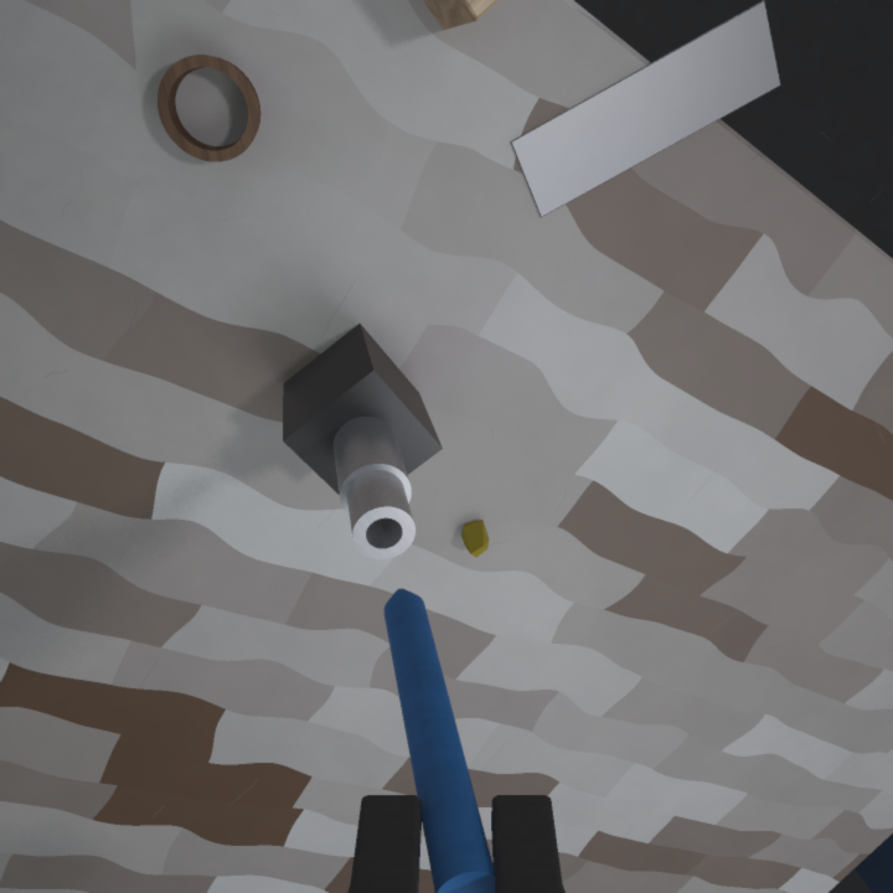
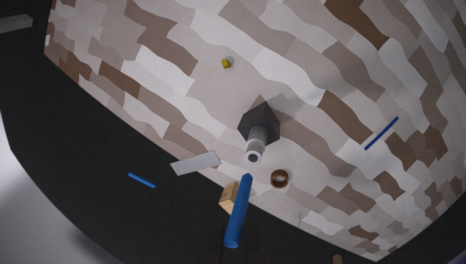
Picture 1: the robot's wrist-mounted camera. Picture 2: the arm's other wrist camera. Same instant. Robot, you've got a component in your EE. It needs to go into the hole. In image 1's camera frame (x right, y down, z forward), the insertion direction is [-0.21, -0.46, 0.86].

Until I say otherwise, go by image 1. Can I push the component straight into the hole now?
Not yet. Shift the component 1 mm left. Then guide it straight in.
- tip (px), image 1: x=400, y=593
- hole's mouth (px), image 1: x=384, y=533
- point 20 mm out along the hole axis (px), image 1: x=394, y=580
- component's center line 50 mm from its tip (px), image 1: x=441, y=775
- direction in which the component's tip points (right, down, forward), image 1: [-0.21, -0.46, 0.86]
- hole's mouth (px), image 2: x=253, y=158
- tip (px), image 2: x=248, y=174
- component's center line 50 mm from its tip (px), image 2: x=236, y=219
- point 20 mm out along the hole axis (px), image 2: x=250, y=170
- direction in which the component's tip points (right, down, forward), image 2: [0.21, -0.44, 0.87]
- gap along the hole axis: 25 mm
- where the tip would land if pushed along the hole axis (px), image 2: x=252, y=158
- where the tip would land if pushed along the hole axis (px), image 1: x=387, y=533
